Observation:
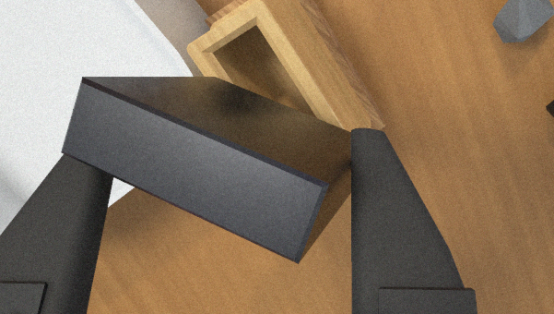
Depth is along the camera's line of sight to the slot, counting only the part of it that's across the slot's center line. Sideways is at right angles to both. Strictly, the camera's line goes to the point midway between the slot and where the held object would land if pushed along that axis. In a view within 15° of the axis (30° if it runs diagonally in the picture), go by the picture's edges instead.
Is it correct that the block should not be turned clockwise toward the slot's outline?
No

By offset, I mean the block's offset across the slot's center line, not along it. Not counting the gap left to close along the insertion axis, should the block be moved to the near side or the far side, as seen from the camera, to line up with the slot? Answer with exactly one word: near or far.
near

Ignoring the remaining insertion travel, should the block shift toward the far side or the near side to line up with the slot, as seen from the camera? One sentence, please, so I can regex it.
It should shift toward the near side.

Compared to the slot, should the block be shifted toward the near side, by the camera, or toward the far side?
Toward the near side, 2.0 mm.

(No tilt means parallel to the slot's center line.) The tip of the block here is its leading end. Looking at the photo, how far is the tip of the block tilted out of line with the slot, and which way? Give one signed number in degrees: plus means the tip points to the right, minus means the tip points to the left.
14.2°

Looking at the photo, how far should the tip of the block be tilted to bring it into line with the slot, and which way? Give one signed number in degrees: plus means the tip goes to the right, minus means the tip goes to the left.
-14.2°

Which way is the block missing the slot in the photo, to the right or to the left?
It's missing it to the right.

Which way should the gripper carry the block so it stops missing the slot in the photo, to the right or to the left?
It should carry it to the left.

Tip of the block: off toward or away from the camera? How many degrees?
Away, 9.2°

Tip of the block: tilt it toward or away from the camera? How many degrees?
Toward, 9.2°

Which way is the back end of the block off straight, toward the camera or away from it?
Toward the camera, by 9.2°.

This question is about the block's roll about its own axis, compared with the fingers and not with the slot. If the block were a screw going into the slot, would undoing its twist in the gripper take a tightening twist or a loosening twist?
It would take a loosening twist of 20.7 degrees.
